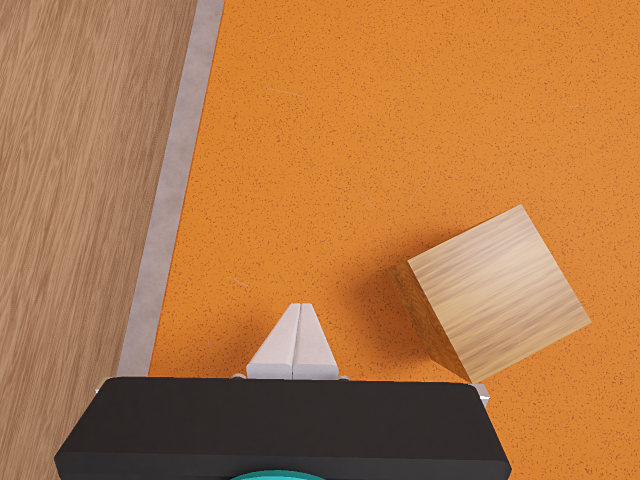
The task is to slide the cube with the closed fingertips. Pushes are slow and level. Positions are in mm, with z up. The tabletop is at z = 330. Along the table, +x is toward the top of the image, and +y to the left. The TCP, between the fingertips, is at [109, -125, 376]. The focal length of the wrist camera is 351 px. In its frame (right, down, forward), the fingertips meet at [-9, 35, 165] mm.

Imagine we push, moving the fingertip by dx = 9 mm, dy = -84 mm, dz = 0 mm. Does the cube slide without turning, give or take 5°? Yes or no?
Yes

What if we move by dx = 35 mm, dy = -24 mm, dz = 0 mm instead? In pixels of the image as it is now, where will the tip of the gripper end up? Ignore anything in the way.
[350, 240]

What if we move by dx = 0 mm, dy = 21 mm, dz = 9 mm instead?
[253, 314]

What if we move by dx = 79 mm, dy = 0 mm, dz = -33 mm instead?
[305, 176]

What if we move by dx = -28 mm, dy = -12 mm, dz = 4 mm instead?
[326, 378]
